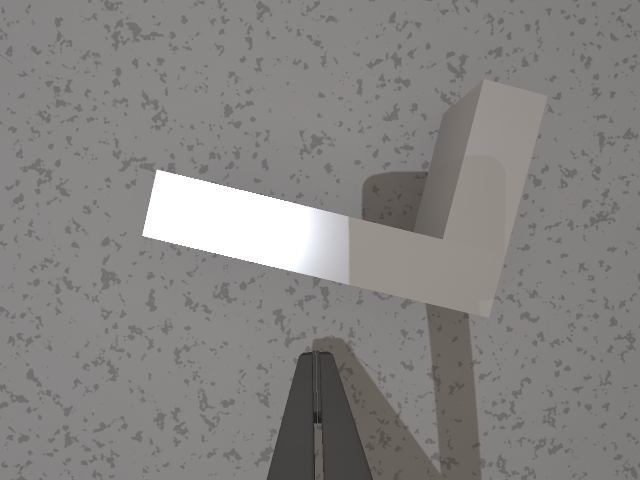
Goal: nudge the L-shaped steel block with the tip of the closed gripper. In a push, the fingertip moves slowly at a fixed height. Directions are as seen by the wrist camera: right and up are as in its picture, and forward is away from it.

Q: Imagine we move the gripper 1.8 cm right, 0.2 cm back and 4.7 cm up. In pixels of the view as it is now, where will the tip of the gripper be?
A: (364, 235)

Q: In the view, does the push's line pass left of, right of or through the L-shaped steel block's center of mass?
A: Through it

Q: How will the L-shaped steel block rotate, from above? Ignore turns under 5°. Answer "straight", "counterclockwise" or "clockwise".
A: straight

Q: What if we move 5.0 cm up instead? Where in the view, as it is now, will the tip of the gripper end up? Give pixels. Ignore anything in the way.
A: (316, 227)

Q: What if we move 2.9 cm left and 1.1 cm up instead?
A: (240, 328)

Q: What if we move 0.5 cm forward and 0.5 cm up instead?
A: (316, 340)
